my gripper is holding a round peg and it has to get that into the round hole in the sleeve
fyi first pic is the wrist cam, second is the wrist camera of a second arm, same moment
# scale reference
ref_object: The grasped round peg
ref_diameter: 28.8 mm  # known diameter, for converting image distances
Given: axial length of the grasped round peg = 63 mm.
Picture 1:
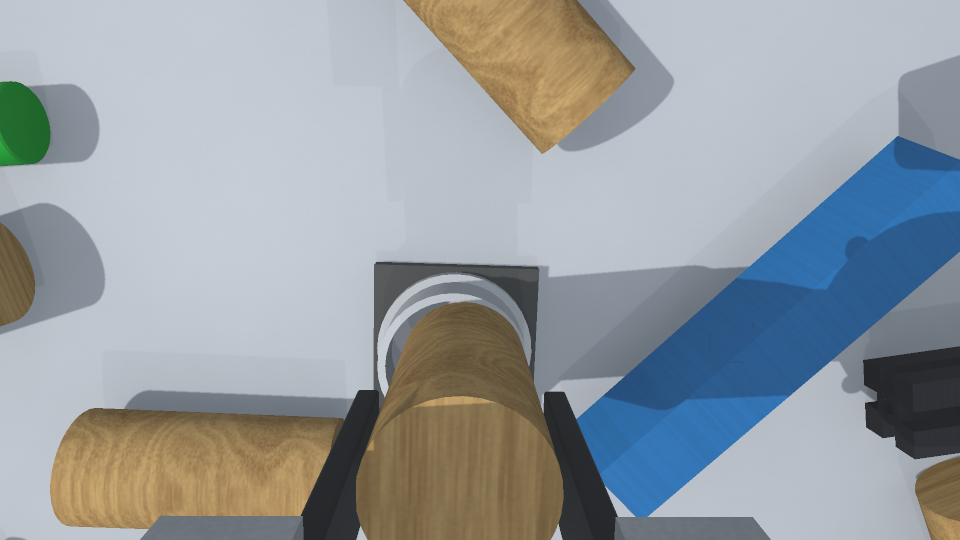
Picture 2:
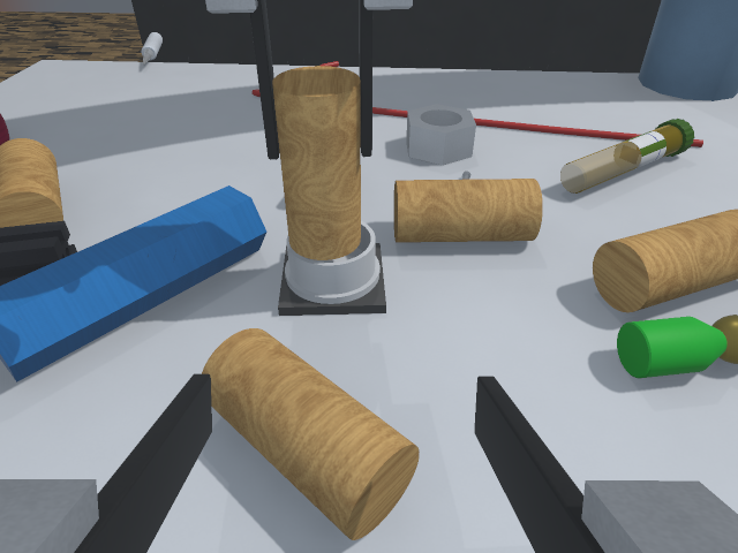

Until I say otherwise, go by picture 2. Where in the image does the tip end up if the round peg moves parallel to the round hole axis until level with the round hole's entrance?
(325, 241)
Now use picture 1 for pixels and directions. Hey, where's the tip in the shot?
(463, 361)
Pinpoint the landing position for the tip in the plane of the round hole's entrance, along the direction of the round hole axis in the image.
(463, 359)
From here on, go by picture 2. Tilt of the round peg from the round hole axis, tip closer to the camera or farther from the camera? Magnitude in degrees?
1° farther
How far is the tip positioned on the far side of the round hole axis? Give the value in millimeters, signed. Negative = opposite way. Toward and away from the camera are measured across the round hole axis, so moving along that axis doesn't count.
-1.9
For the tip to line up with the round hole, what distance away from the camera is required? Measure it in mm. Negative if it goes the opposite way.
+1.9
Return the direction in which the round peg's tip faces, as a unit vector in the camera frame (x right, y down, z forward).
[0.00, 0.78, 0.63]
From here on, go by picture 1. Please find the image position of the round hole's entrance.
(453, 367)
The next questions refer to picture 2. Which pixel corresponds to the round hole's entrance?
(331, 238)
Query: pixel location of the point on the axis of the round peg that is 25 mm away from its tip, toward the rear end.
(322, 183)
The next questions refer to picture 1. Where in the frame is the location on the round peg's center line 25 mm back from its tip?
(462, 398)
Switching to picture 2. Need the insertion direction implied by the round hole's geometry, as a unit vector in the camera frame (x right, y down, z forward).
[0.01, 0.78, 0.62]
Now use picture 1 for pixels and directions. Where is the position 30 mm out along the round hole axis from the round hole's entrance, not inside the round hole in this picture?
(450, 416)
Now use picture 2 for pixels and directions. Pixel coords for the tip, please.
(325, 238)
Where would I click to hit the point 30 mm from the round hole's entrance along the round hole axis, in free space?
(327, 172)
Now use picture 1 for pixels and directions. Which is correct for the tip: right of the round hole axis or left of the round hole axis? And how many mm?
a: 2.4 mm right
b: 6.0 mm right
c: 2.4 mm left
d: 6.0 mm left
a
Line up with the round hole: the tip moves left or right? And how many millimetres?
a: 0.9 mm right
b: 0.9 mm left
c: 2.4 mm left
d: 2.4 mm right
c
